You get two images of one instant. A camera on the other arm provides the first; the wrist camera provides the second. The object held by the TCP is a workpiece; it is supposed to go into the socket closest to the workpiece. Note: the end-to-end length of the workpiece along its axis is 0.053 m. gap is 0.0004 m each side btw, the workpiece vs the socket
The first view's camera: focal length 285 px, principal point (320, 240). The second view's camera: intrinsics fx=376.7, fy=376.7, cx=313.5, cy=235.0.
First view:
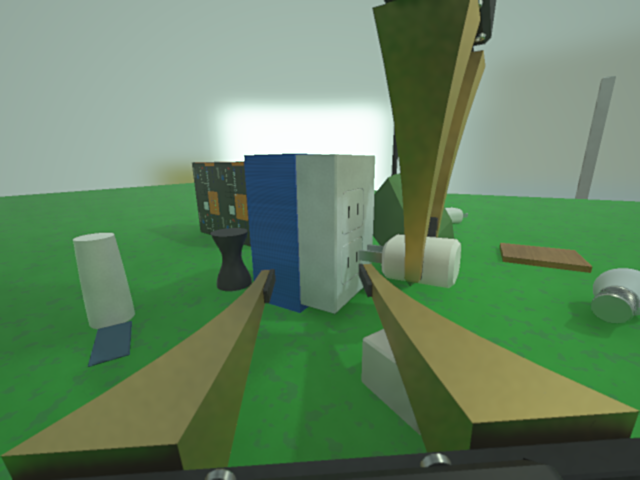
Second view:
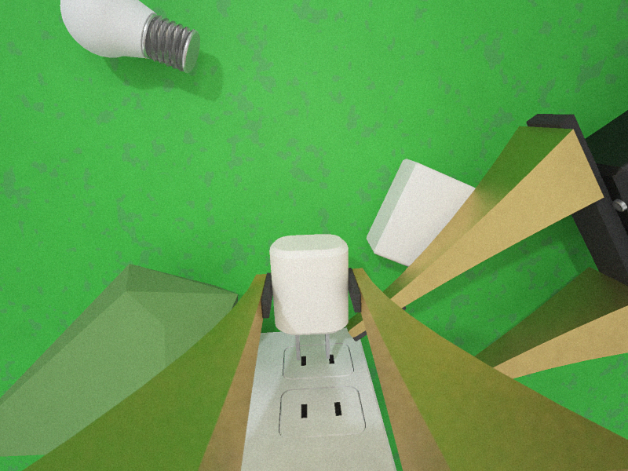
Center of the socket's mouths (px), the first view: (352, 259)
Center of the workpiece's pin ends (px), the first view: (363, 252)
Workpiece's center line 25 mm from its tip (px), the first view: (403, 257)
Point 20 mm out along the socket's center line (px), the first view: (383, 265)
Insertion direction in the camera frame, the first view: [-0.86, -0.12, 0.50]
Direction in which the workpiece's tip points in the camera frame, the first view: [-0.85, -0.09, 0.52]
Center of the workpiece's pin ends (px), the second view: (313, 355)
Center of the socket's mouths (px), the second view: (317, 359)
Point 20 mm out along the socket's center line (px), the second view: (315, 320)
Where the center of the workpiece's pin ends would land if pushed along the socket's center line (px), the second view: (313, 367)
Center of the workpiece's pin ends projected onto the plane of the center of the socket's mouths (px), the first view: (354, 250)

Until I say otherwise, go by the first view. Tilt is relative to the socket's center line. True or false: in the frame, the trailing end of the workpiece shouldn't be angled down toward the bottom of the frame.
False

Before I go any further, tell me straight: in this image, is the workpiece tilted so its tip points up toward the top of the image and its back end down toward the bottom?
No

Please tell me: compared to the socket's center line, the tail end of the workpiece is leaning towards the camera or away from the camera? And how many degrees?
1° towards

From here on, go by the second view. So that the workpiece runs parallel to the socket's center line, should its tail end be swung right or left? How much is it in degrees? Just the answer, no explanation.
1° left
